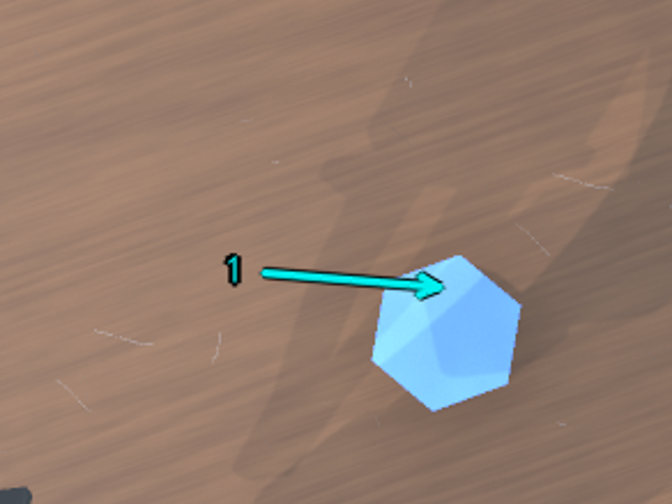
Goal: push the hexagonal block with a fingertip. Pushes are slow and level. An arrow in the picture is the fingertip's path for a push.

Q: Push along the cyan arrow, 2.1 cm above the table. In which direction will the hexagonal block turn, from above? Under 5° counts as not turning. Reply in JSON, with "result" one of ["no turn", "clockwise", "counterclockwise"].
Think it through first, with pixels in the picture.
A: The push goes from (264, 273) to (438, 287).
In the picture, it goes mostly right.
The center of mass is at (445, 333).
The push's line passes above the center of mass.
Pushing right, above the center of mass, turns it clockwise.
Answer: {"result": "clockwise"}
